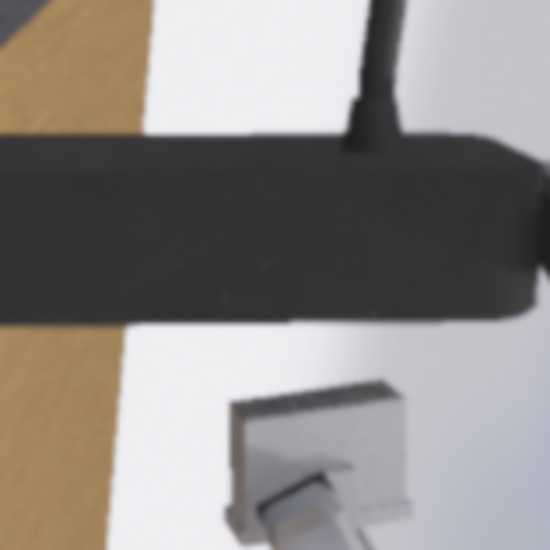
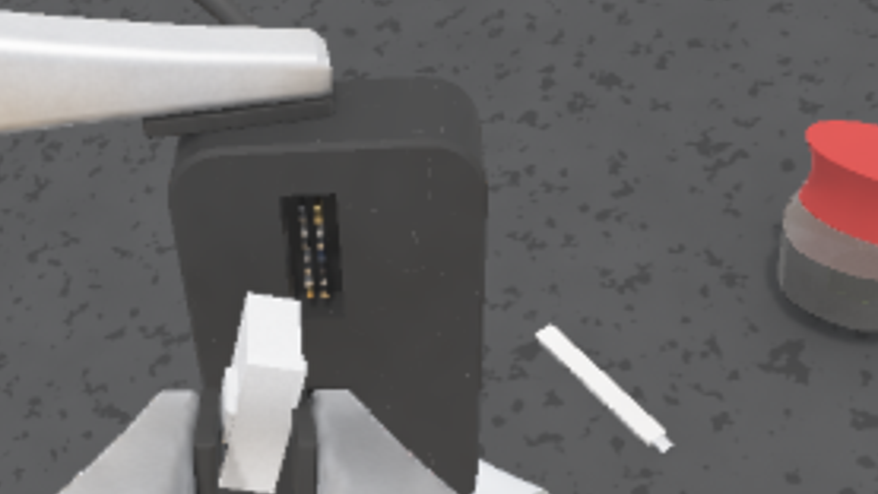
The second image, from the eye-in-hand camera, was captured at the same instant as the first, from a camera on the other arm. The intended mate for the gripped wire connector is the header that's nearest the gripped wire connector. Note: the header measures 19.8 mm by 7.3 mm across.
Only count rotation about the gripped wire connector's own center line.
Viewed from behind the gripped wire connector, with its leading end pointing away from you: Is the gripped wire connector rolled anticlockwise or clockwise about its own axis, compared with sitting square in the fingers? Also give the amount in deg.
11 degrees clockwise
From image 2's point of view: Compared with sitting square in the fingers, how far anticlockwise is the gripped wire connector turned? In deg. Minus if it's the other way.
-11
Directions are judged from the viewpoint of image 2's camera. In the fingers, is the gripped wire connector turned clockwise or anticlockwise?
Clockwise
